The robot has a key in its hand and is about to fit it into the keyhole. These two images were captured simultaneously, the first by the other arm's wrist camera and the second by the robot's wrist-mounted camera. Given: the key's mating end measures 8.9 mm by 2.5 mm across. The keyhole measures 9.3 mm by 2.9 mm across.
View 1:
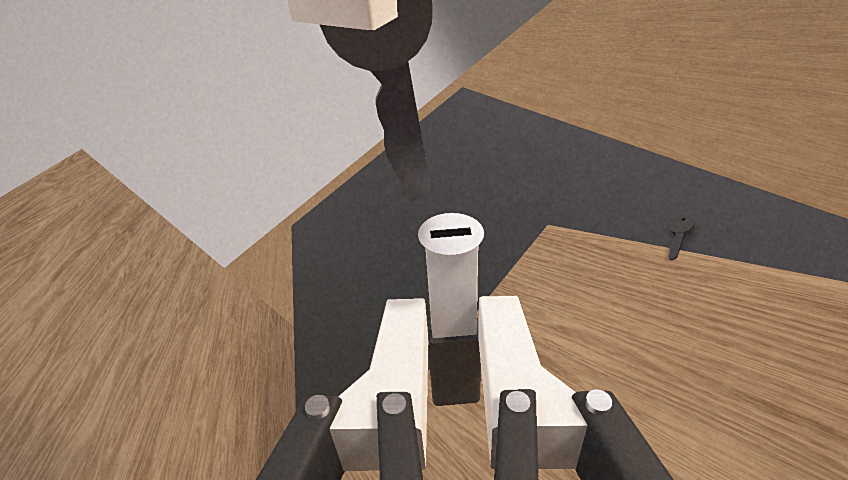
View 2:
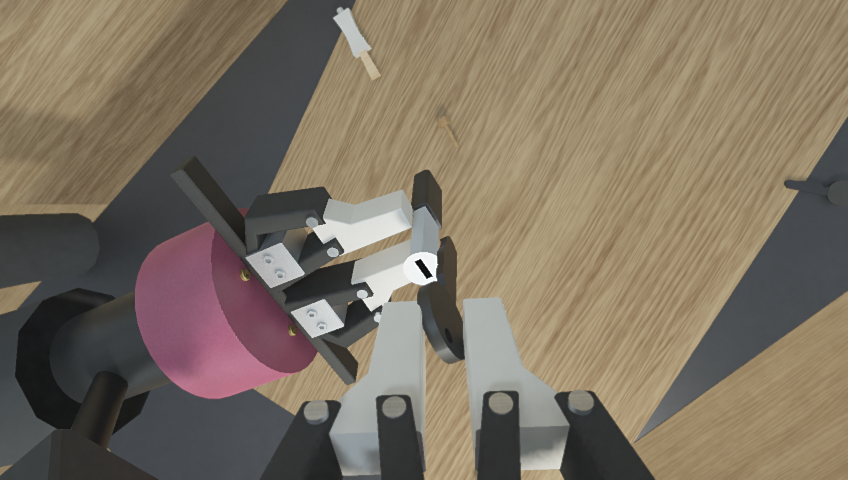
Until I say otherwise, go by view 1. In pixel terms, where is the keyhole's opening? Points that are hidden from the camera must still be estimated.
(450, 232)
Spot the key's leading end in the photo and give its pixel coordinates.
(414, 197)
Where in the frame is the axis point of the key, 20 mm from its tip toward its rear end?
(399, 123)
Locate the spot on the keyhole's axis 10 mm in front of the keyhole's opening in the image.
(449, 196)
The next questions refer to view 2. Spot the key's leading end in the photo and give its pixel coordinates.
(448, 240)
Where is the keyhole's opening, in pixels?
(423, 268)
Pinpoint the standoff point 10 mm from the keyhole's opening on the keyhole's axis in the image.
(422, 287)
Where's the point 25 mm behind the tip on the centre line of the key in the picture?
(445, 281)
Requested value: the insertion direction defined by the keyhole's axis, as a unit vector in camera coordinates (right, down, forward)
[0.03, -0.57, 0.82]
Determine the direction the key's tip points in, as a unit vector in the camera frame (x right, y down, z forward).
[0.07, -0.49, 0.87]
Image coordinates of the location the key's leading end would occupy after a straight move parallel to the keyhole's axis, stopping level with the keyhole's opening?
(448, 238)
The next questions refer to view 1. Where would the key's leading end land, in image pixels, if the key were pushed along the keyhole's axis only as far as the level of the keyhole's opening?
(415, 200)
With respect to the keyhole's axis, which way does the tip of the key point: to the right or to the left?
Right
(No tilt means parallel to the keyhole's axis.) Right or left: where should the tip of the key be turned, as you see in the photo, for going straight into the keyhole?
left
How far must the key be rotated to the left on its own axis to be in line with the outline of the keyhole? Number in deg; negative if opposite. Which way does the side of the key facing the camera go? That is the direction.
0
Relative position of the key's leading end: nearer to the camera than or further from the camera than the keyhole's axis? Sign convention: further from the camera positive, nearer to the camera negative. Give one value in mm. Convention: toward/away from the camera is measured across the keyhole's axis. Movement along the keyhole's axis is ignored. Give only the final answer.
14
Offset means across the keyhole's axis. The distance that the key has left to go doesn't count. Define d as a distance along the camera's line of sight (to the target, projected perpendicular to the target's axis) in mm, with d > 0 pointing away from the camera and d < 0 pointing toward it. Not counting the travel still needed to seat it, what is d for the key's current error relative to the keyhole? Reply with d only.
14
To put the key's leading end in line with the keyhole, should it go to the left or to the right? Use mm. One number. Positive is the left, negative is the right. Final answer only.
-8
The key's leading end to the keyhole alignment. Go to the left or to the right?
Right
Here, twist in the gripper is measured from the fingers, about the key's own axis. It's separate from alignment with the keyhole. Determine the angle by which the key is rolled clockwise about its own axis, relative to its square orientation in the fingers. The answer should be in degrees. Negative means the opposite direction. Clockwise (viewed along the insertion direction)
-26
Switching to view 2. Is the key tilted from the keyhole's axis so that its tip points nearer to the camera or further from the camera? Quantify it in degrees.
Further, 5 degrees
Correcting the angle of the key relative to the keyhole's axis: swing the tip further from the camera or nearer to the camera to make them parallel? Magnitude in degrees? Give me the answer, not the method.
Nearer, 5 degrees
